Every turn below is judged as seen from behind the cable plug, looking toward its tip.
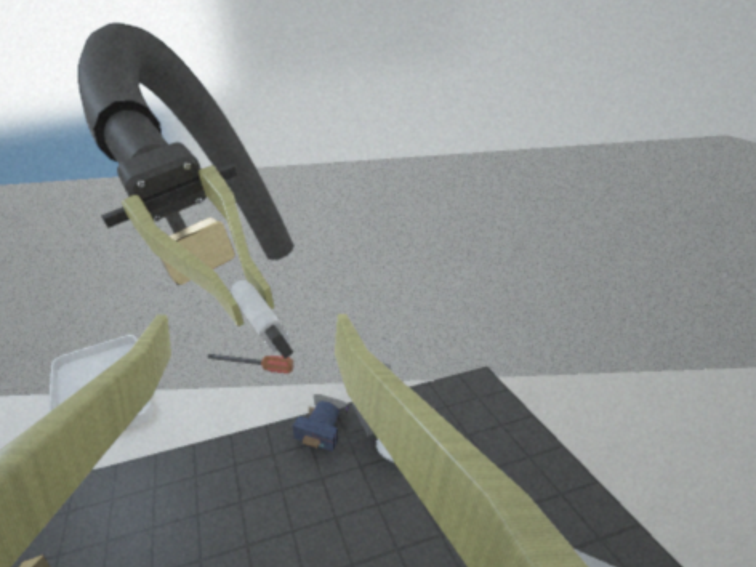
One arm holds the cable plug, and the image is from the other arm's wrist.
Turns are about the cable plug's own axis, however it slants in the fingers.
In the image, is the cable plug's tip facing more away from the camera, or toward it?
Toward
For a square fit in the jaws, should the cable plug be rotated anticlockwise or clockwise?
Anticlockwise
